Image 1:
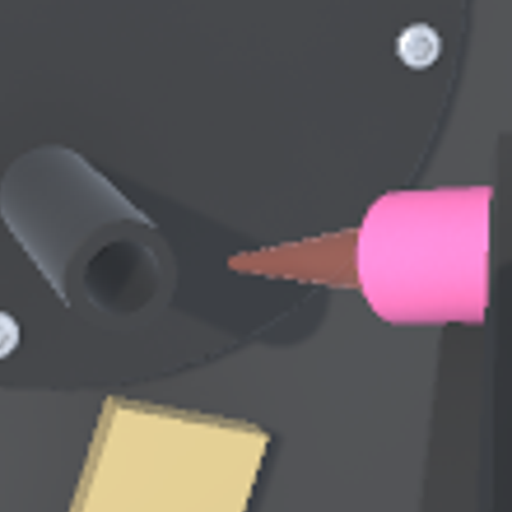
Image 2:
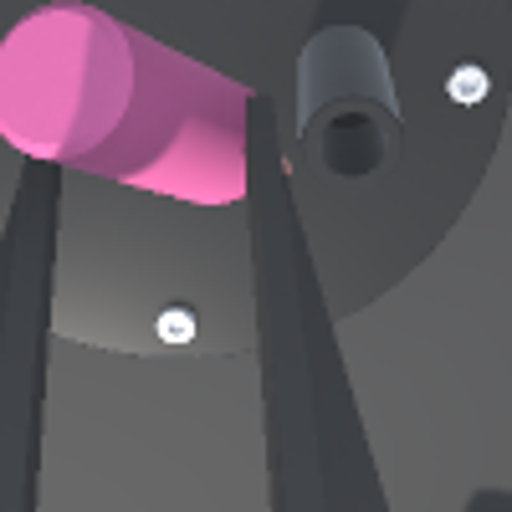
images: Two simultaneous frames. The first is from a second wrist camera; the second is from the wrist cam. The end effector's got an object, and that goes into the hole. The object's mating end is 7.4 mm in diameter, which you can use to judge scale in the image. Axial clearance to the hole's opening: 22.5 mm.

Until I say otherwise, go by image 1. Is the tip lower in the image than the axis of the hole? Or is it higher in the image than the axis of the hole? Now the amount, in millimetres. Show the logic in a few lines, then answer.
Tip at (233, 263), hole at (122, 277)
Gap along the axis ≈ 22.5 mm
Pushed straight in, it lands at (175, 212)
Its miss has a component of 58.6 px up in the image
Scale that way ≈ 8.07 px/mm
Offset = 58.6 / 8.07 = 7.3 mm
Answer: Higher, 7.3 mm
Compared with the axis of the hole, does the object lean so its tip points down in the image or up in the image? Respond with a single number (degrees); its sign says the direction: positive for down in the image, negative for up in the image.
12
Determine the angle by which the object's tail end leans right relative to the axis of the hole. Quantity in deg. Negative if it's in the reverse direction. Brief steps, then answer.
Tip at (233, 263)
30 mm back along its center line: (458, 255)
If it were straight, that would be at (334, 352)
The difference has a component of 144.8 px right
At about 9.78 px/mm, that's 144.8 / 9.78 = 14.8 mm
Its tail end leans asin(14.8 / 30) = 30° that way, so its tip points left
Answer: 30
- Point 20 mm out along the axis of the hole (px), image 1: (168, 329)
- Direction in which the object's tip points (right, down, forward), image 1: [-0.80, 0.10, 0.59]
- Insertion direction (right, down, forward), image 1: [-0.42, -0.16, 0.89]
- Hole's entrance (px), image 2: (352, 145)
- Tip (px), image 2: (286, 168)
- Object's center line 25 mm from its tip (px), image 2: (206, 138)
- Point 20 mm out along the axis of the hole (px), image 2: (359, 197)
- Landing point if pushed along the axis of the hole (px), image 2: (287, 112)
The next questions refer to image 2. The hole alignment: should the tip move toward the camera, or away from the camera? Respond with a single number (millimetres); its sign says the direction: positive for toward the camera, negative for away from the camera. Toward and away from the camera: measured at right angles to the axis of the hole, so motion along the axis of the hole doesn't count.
-5.3
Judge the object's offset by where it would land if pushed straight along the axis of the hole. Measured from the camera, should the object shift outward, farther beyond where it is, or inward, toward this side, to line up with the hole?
Outward
